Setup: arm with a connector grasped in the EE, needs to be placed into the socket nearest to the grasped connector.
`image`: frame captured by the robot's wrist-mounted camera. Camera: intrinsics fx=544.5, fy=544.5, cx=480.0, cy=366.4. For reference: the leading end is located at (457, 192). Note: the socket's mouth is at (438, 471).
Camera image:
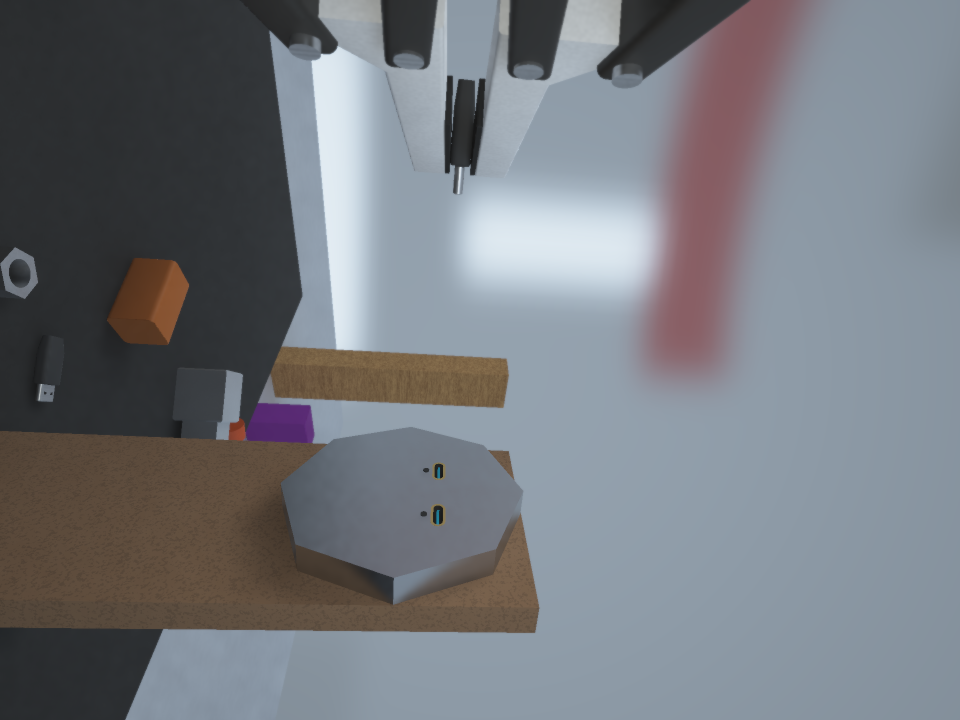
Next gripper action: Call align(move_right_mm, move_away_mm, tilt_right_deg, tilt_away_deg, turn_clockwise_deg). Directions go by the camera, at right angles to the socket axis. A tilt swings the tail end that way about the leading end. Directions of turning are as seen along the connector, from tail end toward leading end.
align(-0.4, 3.6, -1, 2, -1)
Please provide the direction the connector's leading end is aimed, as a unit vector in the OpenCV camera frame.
[-0.10, 0.90, 0.43]
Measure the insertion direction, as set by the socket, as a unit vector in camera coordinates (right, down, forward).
[-0.08, 0.92, 0.39]
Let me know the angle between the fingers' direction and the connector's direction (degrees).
66
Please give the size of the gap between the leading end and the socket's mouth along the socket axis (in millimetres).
90.0
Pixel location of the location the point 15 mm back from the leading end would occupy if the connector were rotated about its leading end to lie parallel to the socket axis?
(461, 130)
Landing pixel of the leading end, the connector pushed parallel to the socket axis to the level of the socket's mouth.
(439, 477)
